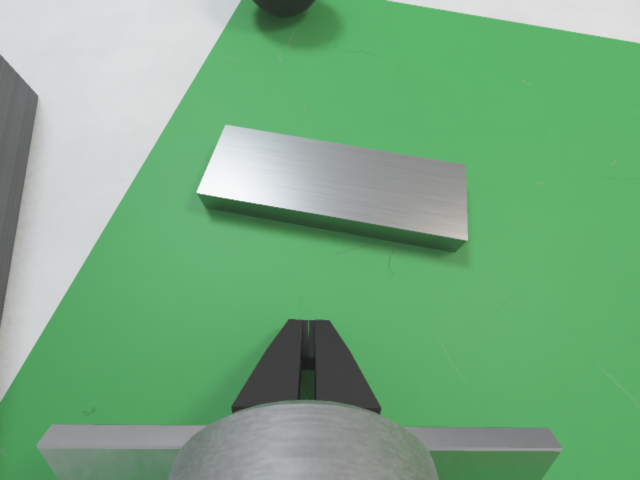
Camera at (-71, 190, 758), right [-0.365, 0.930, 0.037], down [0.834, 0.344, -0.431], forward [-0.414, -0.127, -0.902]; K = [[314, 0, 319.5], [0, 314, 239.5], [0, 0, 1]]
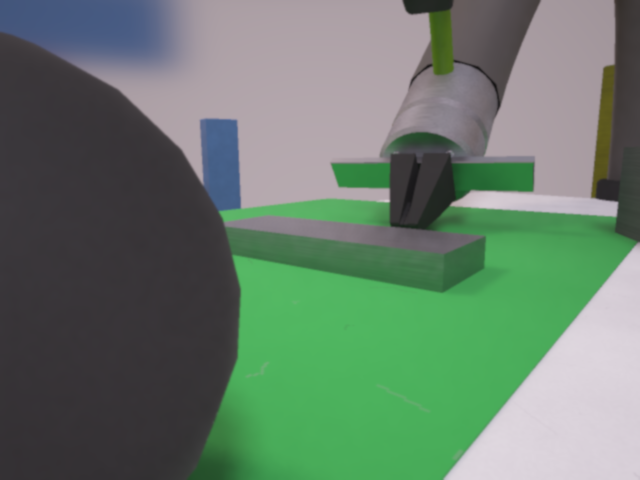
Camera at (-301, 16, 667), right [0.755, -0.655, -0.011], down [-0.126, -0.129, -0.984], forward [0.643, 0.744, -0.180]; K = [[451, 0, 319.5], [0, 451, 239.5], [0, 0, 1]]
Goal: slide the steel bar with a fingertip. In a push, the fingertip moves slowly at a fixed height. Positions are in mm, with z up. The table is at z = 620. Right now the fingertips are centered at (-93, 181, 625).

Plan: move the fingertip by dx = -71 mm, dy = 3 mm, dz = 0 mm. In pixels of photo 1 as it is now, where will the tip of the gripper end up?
(367, 195)

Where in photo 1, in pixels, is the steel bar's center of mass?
(335, 186)

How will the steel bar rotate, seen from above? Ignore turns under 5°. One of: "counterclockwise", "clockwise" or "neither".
counterclockwise
